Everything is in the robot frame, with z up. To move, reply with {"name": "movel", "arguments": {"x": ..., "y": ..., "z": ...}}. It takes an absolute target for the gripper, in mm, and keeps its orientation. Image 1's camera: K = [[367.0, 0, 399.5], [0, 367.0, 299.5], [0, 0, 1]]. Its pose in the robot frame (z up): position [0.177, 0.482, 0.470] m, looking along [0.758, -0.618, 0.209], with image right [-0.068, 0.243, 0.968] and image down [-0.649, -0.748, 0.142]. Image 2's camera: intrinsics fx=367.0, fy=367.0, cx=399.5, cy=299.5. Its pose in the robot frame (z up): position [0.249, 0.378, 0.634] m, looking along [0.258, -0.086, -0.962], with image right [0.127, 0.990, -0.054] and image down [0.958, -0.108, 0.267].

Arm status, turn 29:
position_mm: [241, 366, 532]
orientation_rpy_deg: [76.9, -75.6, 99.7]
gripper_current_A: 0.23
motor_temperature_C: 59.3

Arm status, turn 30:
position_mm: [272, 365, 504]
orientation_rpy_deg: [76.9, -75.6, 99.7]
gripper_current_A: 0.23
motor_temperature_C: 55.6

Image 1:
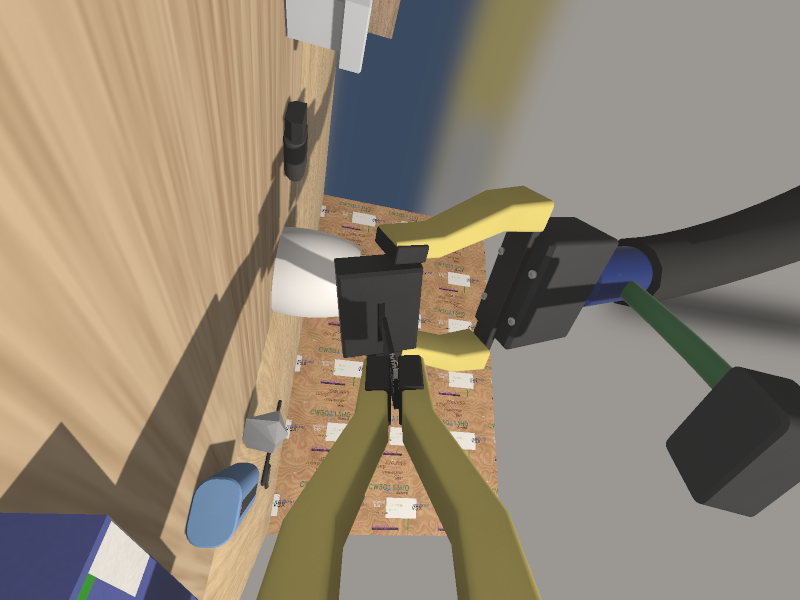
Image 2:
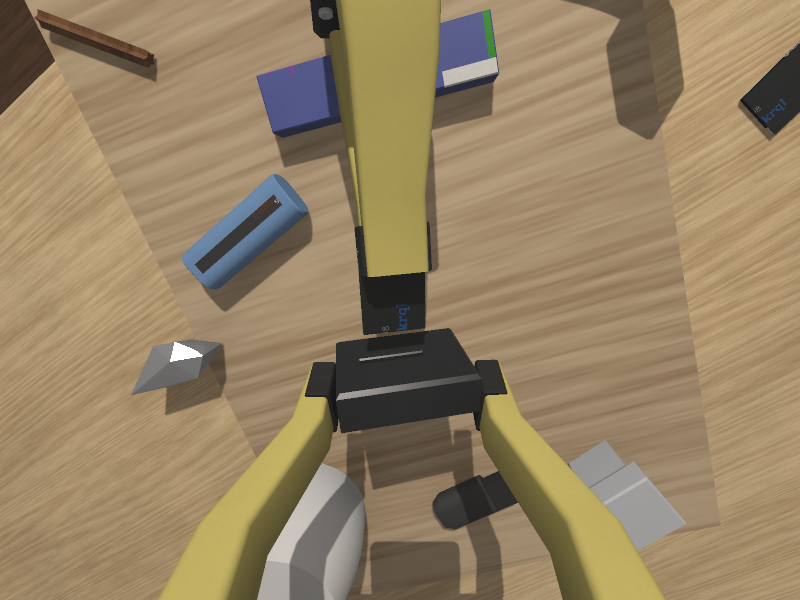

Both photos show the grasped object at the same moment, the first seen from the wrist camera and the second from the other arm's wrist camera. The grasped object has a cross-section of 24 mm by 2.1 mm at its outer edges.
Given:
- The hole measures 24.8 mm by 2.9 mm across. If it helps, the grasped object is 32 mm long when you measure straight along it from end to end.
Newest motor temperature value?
55.6 C
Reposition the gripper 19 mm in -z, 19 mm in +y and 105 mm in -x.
{"name": "movel", "arguments": {"x": 167, "y": 384, "z": 485}}
